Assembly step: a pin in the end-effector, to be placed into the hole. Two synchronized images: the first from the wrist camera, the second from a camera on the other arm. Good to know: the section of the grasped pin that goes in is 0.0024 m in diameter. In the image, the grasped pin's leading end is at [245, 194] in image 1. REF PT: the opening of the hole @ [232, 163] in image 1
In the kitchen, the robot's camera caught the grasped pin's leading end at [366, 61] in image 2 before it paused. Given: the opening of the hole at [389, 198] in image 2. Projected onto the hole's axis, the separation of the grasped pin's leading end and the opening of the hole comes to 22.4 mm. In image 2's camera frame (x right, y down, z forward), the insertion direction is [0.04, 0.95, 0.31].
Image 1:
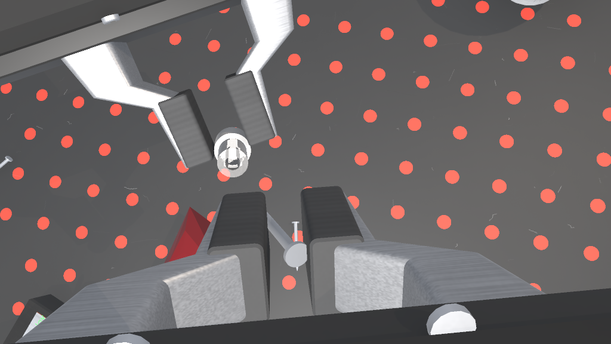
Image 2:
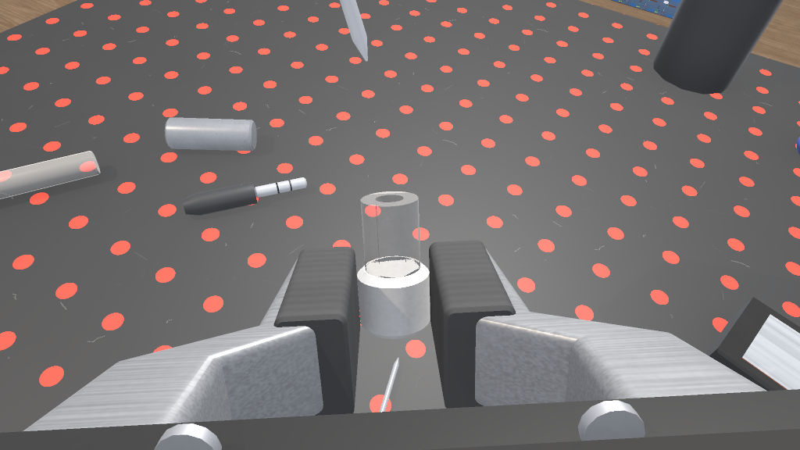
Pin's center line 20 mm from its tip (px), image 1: [272, 225]
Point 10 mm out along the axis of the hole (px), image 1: [232, 173]
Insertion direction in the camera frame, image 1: [-0.17, -0.34, 0.92]
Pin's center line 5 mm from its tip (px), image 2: [357, 29]
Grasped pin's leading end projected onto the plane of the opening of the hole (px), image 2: [374, 195]
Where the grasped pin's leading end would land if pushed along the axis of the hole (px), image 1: [243, 167]

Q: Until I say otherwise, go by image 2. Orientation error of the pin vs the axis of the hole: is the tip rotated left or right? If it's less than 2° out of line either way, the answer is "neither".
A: Right

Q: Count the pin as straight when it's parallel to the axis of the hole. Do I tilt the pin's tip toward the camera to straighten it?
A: No.

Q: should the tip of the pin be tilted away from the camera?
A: yes

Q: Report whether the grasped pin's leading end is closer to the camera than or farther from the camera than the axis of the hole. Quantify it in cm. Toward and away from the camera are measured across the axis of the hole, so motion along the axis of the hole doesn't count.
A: 0.27 cm farther

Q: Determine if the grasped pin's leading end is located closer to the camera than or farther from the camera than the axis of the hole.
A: Farther

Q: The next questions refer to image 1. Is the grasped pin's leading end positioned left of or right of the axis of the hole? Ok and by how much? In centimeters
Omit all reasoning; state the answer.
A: 0.33 cm right

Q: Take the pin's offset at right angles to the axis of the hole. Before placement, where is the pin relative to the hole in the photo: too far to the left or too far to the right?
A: It's too far to the right.
